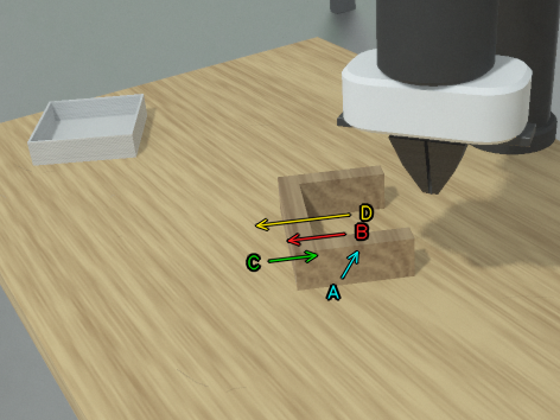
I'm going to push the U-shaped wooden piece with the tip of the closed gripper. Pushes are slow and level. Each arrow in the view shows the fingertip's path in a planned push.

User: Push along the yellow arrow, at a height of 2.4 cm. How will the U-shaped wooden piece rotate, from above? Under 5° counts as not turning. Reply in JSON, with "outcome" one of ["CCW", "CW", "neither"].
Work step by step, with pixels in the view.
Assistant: The push goes from (349, 214) to (257, 225).
In the view, it goes mostly left.
The center of mass is at (326, 225). Projected to the push's height, it's at (326, 217).
The push's line passes through the center of mass.
Pushing left, through the center of mass, slides it with almost no turn.
Answer: {"outcome": "neither"}
